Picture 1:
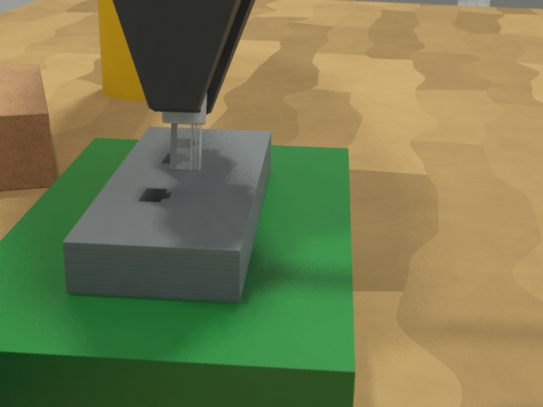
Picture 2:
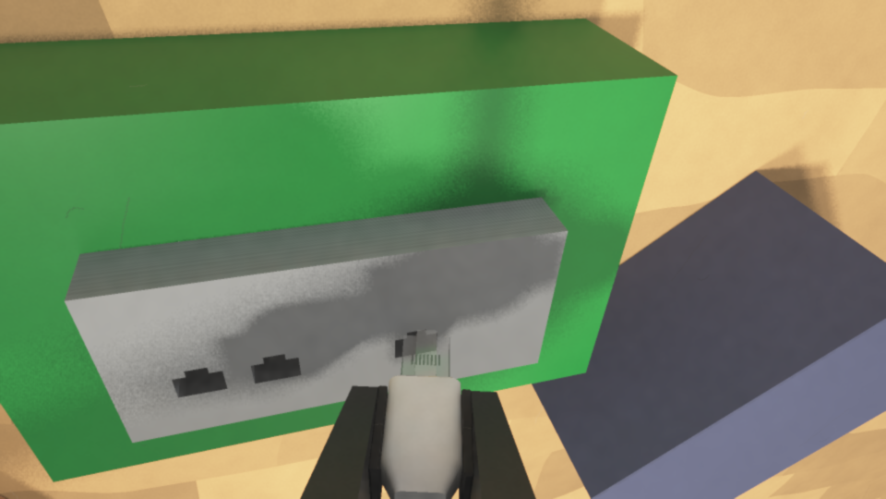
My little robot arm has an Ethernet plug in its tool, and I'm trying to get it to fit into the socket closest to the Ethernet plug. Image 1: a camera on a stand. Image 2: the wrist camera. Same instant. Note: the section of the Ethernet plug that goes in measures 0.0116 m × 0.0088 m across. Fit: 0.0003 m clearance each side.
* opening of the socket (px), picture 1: (153, 195)
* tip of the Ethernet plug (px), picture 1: (183, 169)
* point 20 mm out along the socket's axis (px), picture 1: (151, 137)
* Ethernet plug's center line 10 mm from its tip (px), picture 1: (183, 139)
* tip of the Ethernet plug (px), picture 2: (426, 344)
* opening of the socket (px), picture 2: (416, 345)
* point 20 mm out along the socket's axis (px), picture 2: (435, 402)
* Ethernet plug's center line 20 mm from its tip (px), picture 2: (423, 409)
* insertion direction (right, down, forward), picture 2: [-0.27, -0.60, 0.76]
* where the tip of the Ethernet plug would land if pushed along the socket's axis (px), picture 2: (417, 319)
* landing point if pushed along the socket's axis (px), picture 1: (183, 196)
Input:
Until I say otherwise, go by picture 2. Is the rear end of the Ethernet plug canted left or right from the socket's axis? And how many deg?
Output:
left, 16°
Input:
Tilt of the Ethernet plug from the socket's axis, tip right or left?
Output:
right
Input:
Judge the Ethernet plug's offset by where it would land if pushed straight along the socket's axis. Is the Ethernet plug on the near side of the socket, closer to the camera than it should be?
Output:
Yes
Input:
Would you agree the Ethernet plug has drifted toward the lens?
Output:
Yes
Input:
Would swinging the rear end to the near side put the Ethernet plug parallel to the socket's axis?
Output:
no
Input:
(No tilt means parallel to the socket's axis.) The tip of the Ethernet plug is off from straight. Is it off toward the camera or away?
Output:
away
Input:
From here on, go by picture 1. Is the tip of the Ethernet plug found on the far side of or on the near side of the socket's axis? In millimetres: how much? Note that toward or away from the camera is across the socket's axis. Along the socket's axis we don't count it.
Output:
near side, 2.1 mm
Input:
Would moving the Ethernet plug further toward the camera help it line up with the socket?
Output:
No
